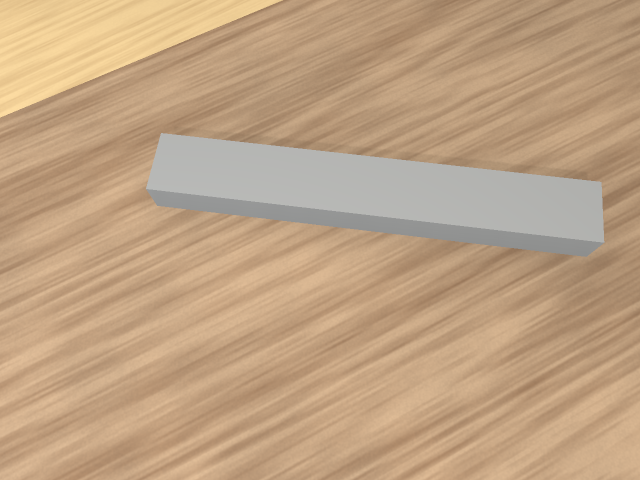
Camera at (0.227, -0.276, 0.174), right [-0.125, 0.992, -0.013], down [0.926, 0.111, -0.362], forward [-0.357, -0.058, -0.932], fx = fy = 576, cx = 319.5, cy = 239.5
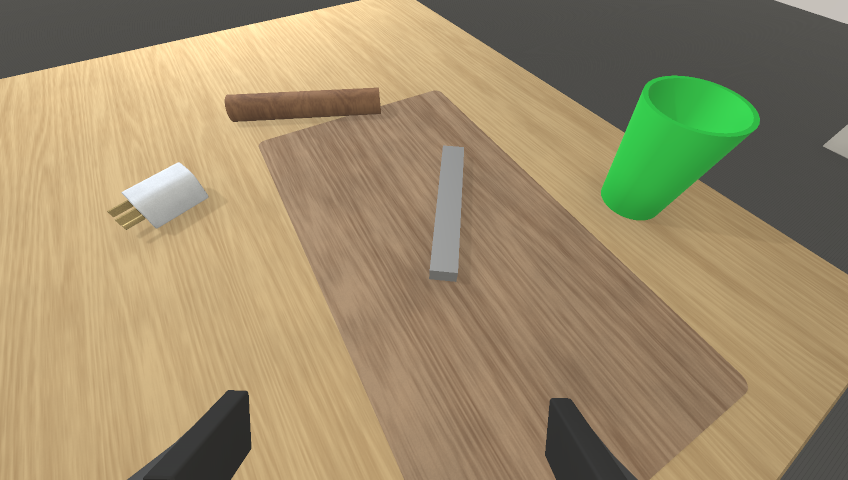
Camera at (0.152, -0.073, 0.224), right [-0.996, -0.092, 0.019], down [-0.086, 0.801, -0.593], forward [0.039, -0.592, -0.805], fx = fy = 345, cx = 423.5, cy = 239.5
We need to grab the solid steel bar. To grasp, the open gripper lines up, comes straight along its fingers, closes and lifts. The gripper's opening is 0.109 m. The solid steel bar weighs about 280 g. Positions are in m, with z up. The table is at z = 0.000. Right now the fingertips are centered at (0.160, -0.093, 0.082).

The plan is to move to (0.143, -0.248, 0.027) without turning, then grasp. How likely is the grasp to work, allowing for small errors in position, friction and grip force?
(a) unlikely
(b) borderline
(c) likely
a
